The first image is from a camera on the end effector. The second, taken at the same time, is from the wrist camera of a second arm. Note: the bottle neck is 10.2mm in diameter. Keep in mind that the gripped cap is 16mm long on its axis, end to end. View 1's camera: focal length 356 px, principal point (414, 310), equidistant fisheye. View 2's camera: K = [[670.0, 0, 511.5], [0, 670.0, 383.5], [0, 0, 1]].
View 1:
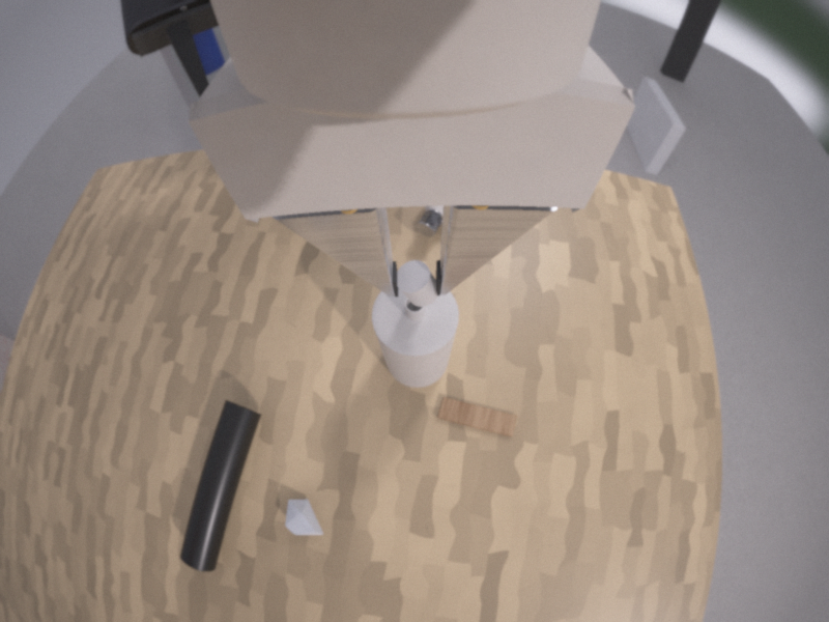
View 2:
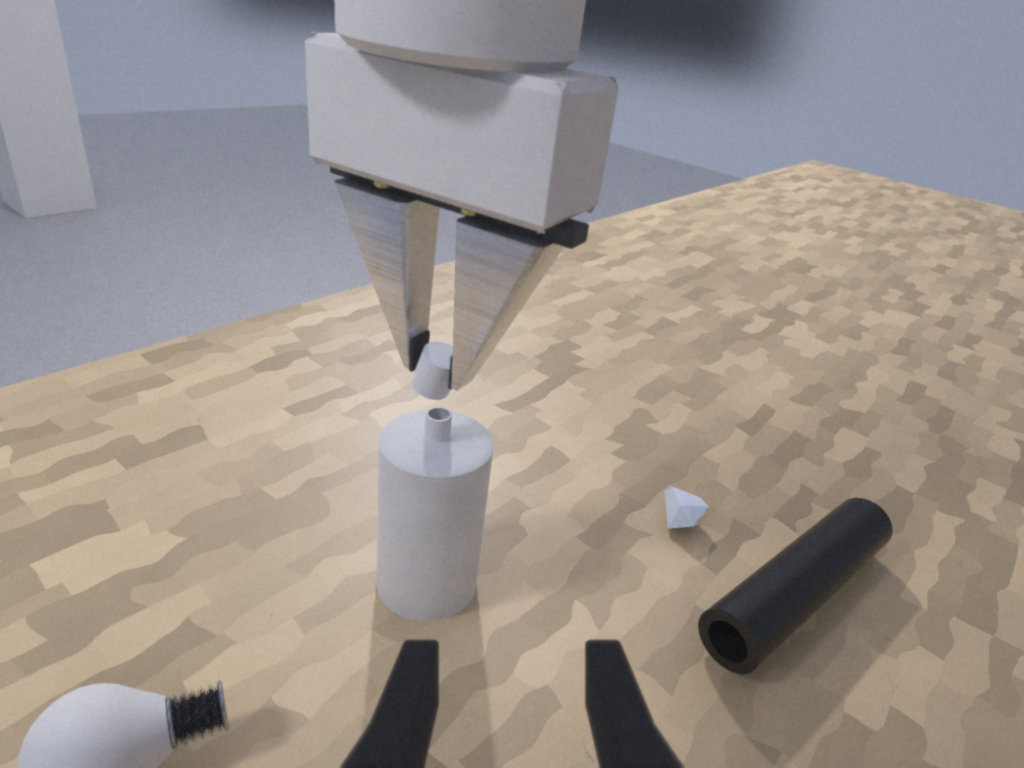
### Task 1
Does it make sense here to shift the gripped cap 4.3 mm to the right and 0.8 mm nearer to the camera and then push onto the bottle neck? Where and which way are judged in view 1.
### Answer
Not yet. That move goes the wrong way. Tilt the gripped cap's back end 17° to the right, pivoting on its lower end. Move the gripped cap 4.3 mm to the left and 0.8 mm nearer to the camera. Then slide it straight on.
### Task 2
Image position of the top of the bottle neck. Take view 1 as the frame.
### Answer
(414, 303)
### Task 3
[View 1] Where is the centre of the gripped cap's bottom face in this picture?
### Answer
(423, 291)
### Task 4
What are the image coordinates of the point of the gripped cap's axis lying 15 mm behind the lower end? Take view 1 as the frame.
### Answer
(413, 277)
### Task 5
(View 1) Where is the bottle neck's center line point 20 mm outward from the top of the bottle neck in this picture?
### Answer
(413, 283)
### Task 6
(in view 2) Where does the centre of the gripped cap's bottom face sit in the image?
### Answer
(430, 386)
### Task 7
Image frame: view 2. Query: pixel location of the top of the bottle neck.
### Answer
(438, 413)
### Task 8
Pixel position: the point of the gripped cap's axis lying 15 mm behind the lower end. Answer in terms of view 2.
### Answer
(442, 357)
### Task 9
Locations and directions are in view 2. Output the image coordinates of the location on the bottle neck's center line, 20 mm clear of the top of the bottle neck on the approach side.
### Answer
(442, 369)
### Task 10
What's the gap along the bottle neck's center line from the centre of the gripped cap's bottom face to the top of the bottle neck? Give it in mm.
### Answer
10.9 mm
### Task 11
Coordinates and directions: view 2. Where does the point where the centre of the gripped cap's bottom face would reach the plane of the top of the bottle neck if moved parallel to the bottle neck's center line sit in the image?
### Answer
(428, 410)
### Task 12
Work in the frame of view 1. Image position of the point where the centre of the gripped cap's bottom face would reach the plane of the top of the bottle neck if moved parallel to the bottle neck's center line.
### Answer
(423, 301)
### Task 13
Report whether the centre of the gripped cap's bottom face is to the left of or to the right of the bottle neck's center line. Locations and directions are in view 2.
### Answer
Left
